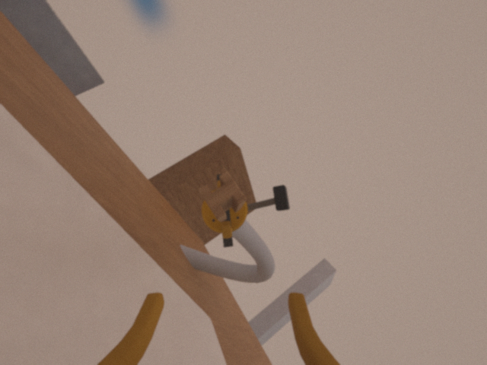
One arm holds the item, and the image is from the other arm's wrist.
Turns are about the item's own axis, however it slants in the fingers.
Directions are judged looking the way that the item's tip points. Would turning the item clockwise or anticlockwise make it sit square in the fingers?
Anticlockwise
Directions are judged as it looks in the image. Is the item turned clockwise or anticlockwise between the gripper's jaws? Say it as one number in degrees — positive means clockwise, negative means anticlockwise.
-28
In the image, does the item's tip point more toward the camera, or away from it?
Toward
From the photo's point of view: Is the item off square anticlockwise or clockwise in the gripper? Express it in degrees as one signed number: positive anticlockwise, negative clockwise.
28
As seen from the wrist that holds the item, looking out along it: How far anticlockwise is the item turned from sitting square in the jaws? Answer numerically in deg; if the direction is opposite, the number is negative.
-28
